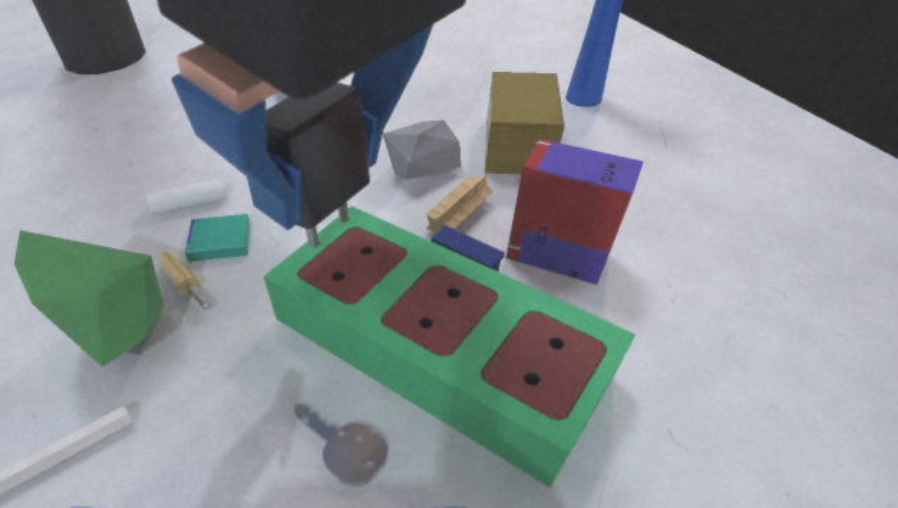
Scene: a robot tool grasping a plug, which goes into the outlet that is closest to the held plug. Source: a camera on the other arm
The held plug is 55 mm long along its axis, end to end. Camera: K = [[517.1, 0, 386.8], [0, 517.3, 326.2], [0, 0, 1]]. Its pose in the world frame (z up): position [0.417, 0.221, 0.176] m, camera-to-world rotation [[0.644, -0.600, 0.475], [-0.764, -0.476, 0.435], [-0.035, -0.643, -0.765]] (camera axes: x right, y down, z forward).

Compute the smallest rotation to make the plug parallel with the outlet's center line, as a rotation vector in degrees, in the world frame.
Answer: [2, 0, 0]

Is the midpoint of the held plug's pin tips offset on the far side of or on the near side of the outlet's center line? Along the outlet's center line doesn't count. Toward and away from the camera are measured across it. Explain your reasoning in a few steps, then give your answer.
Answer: Tip at (329, 232), outlet at (352, 262)
Gap along the axis ≈ 11.3 mm
Pushed straight in, it lands at (333, 253)
Its miss has a component of 12.1 px to the far side
Scale that way ≈ 1.59 px/mm
Offset = 12.1 / 1.59 = 7.6 mm
So: far side

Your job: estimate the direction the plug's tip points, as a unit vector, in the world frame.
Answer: [0.00, -0.03, -1.00]

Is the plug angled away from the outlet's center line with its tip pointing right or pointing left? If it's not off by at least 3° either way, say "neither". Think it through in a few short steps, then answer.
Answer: Tip at (329, 232)
50 mm back along its center line: (308, 115)
If it were straight, that would be at (312, 116)
The difference has a component of 3.5 px left
At about 2.96 px/mm, that's 3.5 / 2.96 = 1.2 mm
Its back end leans asin(1.2 / 50) = 1° that way, so its tip points right
So: neither

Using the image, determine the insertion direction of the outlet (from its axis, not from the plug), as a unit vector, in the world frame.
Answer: [0.00, 0.00, -1.00]

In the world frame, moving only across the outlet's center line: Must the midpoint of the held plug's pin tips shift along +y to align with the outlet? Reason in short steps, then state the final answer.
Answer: Move right ≈ 7.8 mm, along [0.75, -0.66, 0.00]
Move to the far side ≈ -7.6 mm, along [0.66, 0.75, 0.00]
y: 7.8 × -0.66 + -7.6 × 0.75 = -10.8 mm
So: no

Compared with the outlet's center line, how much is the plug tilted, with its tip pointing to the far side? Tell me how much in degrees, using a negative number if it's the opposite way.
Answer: -1

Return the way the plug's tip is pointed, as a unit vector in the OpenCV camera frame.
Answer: [0.06, 0.66, 0.75]

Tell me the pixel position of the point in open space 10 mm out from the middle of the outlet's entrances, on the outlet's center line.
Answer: (350, 244)

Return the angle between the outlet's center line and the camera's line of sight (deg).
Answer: 47
